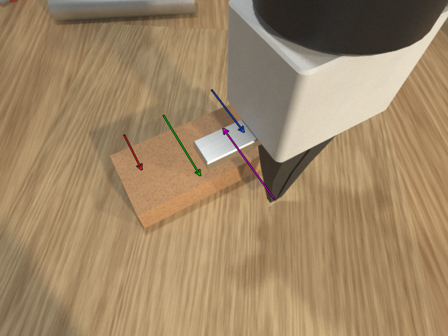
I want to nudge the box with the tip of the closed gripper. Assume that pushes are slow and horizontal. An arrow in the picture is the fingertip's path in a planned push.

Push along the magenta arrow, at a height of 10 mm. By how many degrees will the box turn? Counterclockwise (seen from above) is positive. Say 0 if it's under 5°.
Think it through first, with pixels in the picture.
The push goes from (274, 198) to (223, 128).
In the picture, it goes mostly up.
The center of mass is at (191, 161).
The push's line passes right of the center of mass.
Pushing up, right of the center of mass, turns it counterclockwise.
Answer: 39
